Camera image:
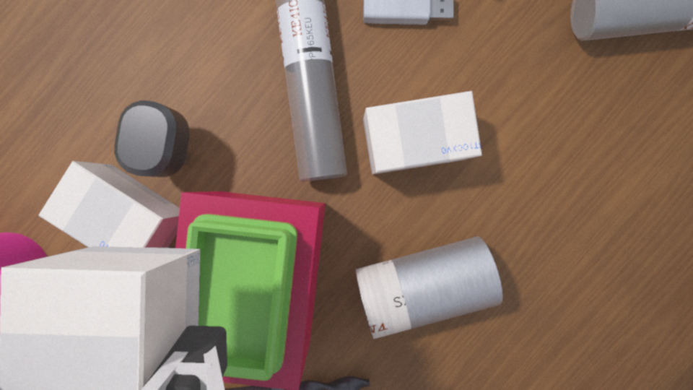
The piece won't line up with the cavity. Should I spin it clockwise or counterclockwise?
Spin it 5° clockwise.
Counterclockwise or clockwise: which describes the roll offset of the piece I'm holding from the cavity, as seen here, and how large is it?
Counterclockwise, 5°.
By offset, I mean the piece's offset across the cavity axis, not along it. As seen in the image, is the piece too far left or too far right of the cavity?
Too far left
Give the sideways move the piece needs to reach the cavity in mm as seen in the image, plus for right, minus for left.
+12.4 mm
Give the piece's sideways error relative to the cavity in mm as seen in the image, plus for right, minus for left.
-12.4 mm
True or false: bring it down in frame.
True
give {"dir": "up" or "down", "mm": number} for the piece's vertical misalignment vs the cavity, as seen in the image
{"dir": "up", "mm": 1.4}
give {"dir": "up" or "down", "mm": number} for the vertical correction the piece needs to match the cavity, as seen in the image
{"dir": "down", "mm": 1.4}
